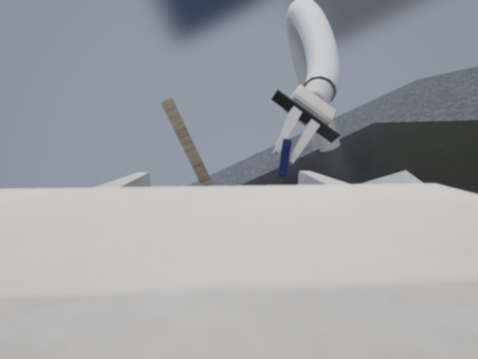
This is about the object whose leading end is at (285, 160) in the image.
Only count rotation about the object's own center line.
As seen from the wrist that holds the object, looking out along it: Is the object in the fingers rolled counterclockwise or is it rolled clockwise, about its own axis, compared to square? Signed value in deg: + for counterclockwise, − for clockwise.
-29
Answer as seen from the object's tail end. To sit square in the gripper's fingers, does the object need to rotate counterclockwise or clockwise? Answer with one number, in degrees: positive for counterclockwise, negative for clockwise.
29
